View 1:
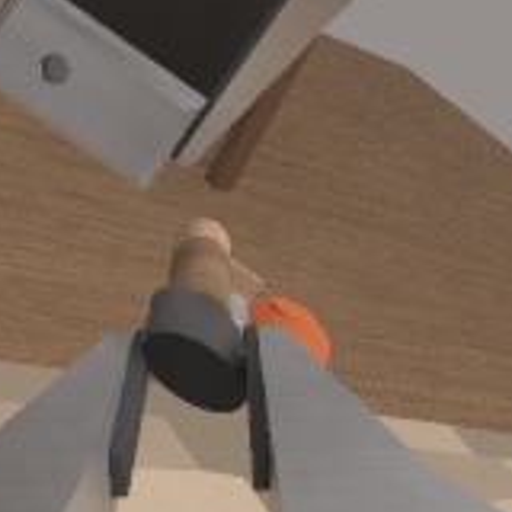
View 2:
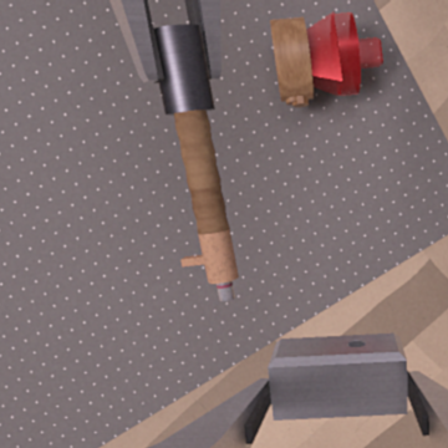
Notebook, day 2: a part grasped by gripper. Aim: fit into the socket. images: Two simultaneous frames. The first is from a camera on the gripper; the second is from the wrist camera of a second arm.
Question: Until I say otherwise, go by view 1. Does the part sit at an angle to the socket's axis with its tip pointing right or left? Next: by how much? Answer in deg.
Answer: Left, 4°
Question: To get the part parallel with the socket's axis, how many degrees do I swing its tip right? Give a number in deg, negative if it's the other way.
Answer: 4
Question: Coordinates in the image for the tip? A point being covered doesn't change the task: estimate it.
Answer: (202, 237)
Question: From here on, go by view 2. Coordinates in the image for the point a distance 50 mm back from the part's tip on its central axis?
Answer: (185, 89)
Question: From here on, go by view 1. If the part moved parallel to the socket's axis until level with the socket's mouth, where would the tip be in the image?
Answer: (208, 224)
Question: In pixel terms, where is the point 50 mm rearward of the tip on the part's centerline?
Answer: (196, 335)
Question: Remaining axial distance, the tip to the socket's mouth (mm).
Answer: 12 mm
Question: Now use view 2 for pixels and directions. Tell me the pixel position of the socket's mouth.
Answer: (356, 343)
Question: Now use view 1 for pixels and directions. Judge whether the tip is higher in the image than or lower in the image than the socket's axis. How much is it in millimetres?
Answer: Lower, 24 mm
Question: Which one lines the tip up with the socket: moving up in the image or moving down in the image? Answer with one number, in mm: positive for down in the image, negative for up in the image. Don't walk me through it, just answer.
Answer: -24
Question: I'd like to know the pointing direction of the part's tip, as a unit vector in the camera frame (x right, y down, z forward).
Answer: [-0.03, -0.17, 0.99]
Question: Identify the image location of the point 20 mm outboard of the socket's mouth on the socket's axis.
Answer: (25, 76)
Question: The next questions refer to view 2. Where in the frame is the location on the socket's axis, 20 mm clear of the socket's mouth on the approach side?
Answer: (352, 266)
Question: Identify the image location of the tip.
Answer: (227, 298)
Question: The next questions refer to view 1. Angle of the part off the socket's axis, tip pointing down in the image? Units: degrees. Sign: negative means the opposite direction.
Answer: -1
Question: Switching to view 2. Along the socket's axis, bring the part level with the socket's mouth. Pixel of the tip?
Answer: (232, 341)
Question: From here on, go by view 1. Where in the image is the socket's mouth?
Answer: (54, 69)
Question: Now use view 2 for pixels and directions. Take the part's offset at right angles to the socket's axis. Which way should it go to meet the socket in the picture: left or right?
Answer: Right
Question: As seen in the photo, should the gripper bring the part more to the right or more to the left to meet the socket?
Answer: It should bring it more to the right.
